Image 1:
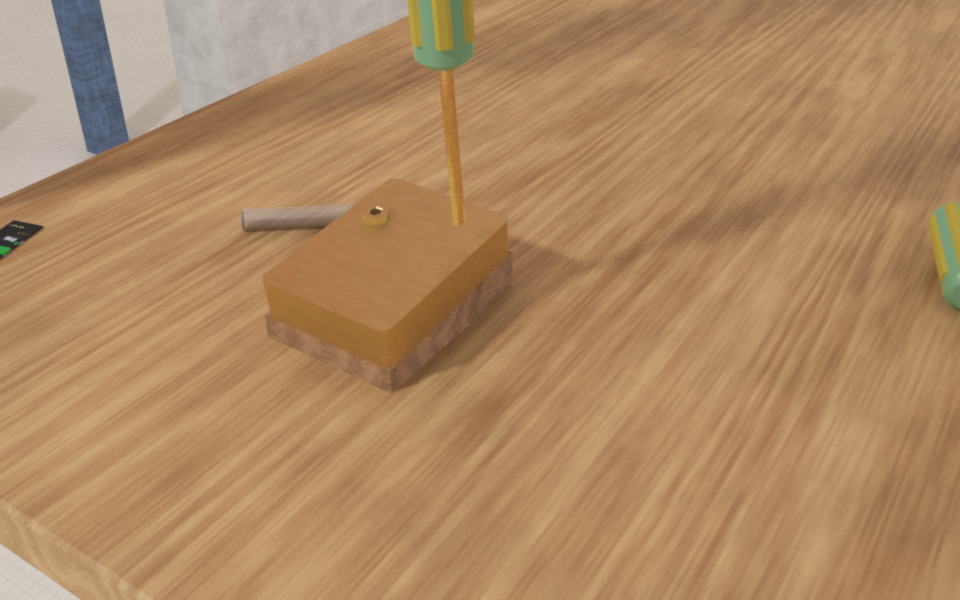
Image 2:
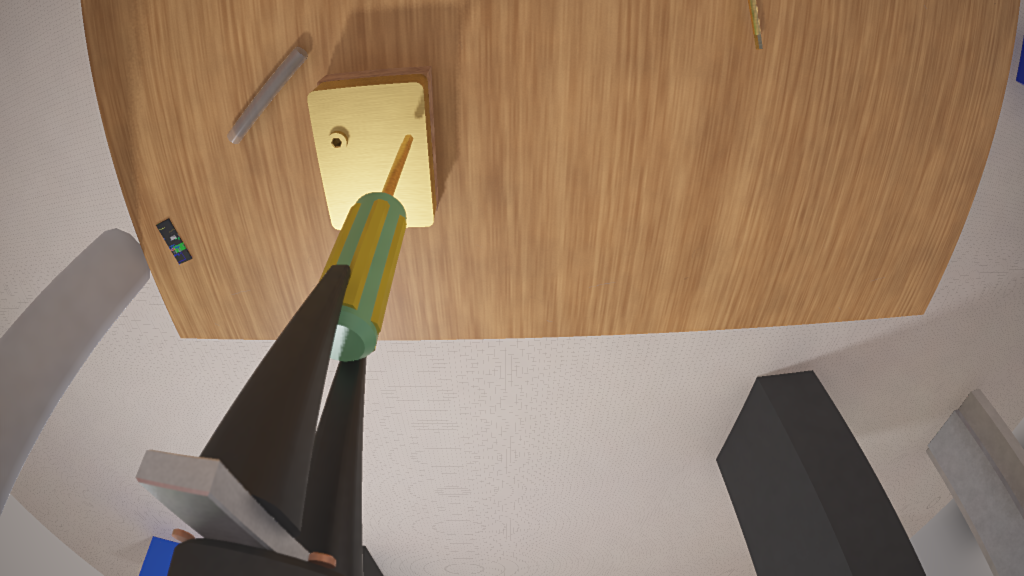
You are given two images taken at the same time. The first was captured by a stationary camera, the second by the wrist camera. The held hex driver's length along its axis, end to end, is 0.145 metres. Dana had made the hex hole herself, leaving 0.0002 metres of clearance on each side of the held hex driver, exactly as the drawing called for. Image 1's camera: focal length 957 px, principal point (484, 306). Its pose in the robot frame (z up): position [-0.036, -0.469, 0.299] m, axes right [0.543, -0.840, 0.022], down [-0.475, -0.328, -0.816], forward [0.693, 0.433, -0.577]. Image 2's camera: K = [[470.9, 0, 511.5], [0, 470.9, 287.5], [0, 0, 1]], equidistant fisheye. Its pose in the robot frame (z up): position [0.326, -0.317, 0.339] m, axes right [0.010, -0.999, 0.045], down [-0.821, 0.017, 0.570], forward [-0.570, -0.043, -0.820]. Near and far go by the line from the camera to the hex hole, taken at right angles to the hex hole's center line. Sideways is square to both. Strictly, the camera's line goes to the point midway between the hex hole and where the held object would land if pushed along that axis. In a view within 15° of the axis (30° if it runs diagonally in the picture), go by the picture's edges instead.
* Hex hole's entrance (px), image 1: (375, 210)
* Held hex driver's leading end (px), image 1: (459, 223)
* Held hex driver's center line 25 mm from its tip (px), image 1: (454, 172)
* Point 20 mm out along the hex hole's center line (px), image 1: (370, 172)
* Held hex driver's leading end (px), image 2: (408, 138)
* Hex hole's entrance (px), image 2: (336, 142)
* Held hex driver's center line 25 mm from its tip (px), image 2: (400, 158)
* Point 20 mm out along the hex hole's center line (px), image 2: (326, 157)
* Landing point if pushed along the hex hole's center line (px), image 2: (410, 133)
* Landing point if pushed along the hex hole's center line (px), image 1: (459, 237)
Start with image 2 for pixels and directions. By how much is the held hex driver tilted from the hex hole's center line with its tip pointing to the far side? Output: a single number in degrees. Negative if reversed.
-2
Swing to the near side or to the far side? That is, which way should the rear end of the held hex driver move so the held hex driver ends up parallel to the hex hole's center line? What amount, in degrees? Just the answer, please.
2° to the near side
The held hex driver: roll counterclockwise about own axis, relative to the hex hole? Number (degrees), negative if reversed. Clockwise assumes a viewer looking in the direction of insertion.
1
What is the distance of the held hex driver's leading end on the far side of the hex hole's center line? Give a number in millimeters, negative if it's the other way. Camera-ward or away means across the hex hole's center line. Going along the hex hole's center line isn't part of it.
-27.0
